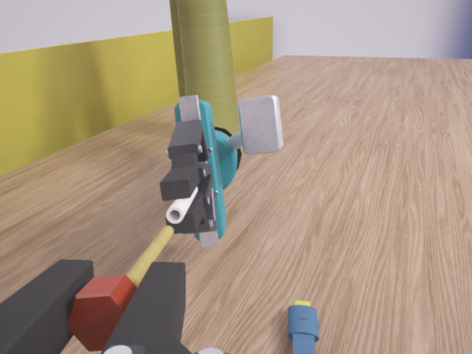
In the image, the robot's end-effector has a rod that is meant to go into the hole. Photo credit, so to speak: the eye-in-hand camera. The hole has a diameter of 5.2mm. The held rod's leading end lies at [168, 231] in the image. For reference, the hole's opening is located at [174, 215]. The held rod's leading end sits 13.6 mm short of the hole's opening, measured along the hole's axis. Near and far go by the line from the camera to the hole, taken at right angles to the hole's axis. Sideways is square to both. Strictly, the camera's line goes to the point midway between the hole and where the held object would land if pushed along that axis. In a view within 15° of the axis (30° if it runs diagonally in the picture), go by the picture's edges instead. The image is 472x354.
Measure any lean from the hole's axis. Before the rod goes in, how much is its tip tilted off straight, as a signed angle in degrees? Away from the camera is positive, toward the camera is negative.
-1.7°
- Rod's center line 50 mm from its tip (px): [122, 292]
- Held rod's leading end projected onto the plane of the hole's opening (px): [174, 221]
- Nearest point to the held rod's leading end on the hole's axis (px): [168, 224]
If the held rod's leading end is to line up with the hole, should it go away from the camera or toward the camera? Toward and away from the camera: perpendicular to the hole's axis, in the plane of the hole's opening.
Toward
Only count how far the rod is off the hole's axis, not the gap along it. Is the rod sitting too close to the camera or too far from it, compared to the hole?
Too far
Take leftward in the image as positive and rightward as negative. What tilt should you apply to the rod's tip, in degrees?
2.4°
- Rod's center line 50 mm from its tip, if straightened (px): [131, 292]
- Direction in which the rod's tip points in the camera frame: [0.07, -0.20, 0.98]
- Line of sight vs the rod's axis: 24.9°
